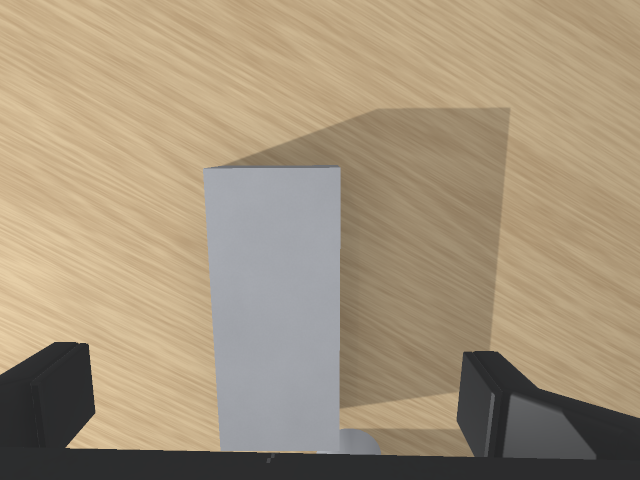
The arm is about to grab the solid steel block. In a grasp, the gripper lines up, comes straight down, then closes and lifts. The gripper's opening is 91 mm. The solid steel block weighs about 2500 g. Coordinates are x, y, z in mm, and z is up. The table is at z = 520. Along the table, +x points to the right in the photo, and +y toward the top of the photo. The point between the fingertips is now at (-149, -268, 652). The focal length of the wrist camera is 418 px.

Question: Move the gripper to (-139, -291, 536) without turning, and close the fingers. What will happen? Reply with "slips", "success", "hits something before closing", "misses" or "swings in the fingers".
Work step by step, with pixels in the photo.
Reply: Open fingertips: (234, 301) and (405, 304)
Their height above the table: 16 mm
Way in: a finger hits the solid steel block at (222, 332).
Answer: hits something before closing

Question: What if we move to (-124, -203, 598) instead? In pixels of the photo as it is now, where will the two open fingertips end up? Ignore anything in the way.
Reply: (231, 121) and (496, 127)

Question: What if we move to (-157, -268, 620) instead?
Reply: (122, 326) and (402, 332)

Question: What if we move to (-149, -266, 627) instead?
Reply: (135, 329) and (433, 336)

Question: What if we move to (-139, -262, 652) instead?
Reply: (134, 357) and (504, 365)

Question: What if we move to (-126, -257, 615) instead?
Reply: (220, 286) and (496, 292)
